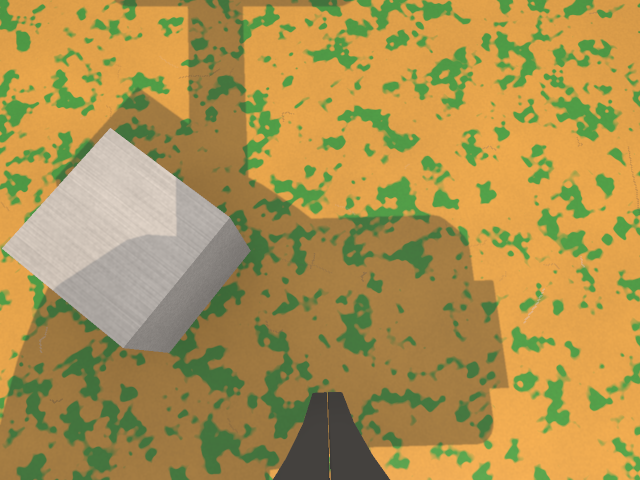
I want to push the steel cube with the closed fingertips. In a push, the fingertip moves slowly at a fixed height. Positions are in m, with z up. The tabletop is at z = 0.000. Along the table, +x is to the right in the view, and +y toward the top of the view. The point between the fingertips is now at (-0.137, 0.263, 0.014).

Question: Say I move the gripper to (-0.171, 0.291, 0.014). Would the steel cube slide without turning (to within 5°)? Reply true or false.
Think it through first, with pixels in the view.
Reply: The push goes from (327, 402) to (185, 284).
In the view, it goes mostly left.
The center of mass is at (142, 249). Projected to the push's height, it's at (146, 252).
The push's line passes through the center of mass.
Pushing left, through the center of mass, slides it with almost no turn.
Answer: true
